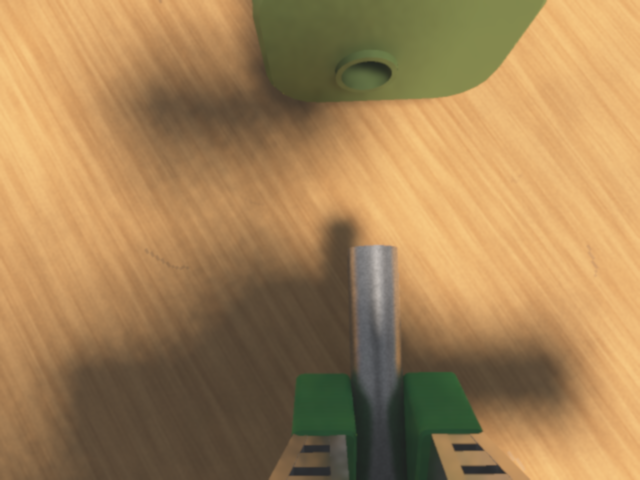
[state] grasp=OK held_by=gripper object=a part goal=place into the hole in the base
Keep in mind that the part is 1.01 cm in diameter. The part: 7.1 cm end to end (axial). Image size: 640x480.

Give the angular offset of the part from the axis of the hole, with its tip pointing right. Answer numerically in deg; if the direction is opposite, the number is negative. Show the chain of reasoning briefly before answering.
Tip at (372, 248)
30 mm back along its center line: (377, 403)
If it were straight, that would be at (379, 404)
The difference has a component of 2.6 px left
At about 5.28 px/mm, that's 2.6 / 5.28 = 0.5 mm
Its back end leans asin(0.5 / 30) = 1° that way, so its tip points right
=> +1
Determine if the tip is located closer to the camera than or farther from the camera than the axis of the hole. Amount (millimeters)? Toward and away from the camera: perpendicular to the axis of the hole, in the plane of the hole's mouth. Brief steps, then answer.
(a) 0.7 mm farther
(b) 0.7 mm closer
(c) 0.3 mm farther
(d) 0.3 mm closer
Tip at (372, 248), hole at (366, 76)
Gap along the axis ≈ 37.9 mm
Pushed straight in, it lands at (363, 74)
Its miss has a component of 1.7 px closer to the camera
Scale that way ≈ 2.6 px/mm
Offset = 1.7 / 2.6 = 0.7 mm
=> b
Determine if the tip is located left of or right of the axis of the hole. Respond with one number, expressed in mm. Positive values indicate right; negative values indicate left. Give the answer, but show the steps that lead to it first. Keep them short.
Tip at (372, 248), hole at (366, 76)
Gap along the axis ≈ 37.9 mm
Pushed straight in, it lands at (363, 74)
Its miss has a component of 3.1 px left
Scale that way ≈ 4.68 px/mm
Offset = 3.1 / 4.68 = 0.7 mm
=> -0.7
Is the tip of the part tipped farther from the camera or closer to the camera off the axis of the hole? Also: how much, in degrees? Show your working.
If it were straight, the part would be seen about 82° from end-on
It's seen about 83° from end-on
Its back end leans 83 - 82 = 1° farther from the camera, so its tip points closer to the camera
=> closer, 1°
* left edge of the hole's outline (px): (341, 79)
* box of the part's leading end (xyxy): [347, 245, 397, 251]
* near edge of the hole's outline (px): (365, 61)
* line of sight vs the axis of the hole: 59°
